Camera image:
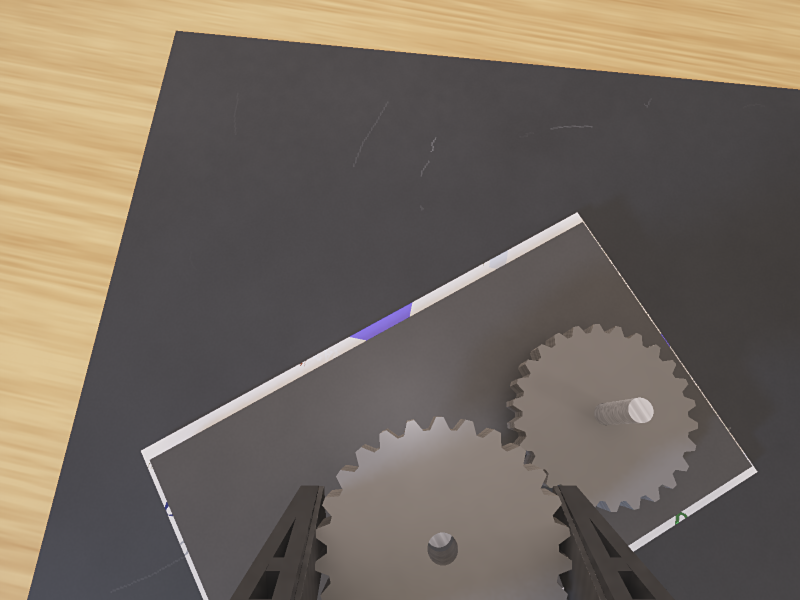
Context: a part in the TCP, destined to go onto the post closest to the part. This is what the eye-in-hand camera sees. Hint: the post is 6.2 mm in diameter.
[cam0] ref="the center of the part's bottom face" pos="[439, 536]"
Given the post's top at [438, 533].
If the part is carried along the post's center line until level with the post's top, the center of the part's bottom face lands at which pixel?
[438, 533]
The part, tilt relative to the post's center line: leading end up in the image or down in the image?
Up
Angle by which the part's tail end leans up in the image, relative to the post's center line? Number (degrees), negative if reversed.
-2.7
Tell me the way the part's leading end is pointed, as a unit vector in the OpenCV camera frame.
[0.01, 0.20, 0.98]
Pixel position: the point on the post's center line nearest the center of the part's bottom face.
[439, 536]
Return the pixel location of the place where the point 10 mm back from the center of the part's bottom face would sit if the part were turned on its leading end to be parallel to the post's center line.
[442, 545]
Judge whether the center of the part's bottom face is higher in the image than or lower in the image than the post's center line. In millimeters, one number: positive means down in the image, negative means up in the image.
0.1
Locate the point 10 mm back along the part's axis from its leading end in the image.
[442, 548]
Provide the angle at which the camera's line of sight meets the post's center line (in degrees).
10.0 degrees
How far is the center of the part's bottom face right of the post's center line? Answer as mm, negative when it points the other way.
0.0
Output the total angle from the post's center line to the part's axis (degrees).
2.7 degrees
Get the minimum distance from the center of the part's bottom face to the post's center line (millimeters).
0.1 mm
